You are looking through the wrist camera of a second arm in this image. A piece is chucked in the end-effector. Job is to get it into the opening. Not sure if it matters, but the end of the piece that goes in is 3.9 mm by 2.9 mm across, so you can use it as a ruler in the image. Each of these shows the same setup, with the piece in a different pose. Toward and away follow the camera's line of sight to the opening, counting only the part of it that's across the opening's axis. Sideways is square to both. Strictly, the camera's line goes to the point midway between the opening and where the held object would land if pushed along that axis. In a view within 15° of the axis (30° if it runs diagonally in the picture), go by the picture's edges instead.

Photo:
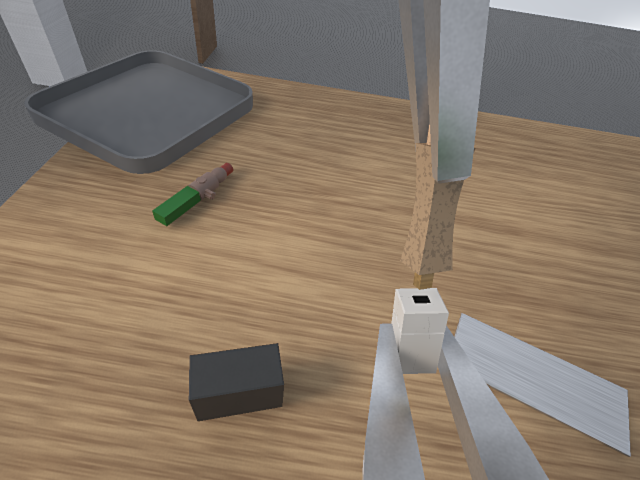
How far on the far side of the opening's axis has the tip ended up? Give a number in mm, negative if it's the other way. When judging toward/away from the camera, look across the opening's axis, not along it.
-2
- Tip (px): (422, 286)

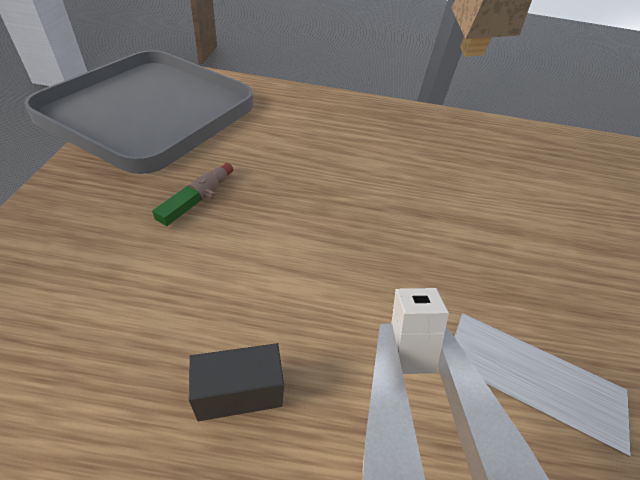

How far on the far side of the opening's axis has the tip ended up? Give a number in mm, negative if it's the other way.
-1

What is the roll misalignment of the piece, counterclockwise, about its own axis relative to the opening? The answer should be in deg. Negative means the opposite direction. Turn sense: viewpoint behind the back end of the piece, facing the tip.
7
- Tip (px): (471, 51)

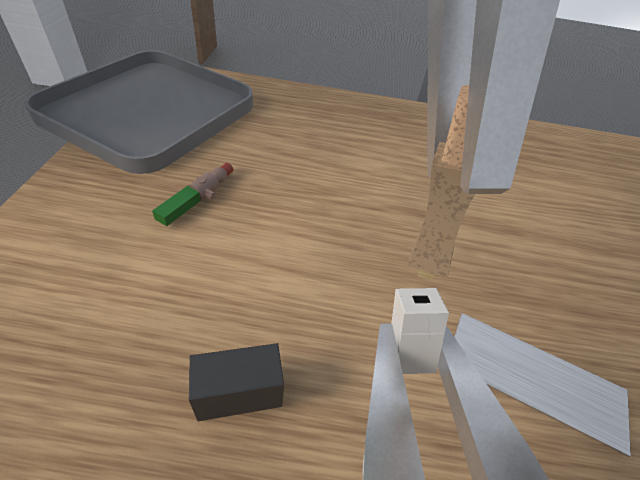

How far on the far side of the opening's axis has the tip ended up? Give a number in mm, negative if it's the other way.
0
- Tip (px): (425, 274)

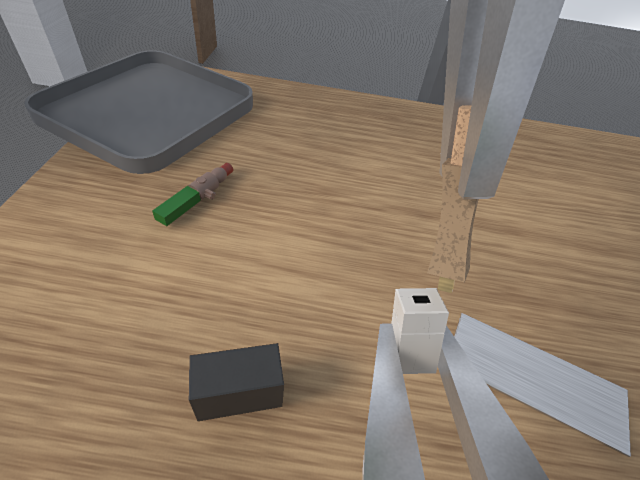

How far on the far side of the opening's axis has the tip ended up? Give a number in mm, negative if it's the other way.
7
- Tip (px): (445, 289)
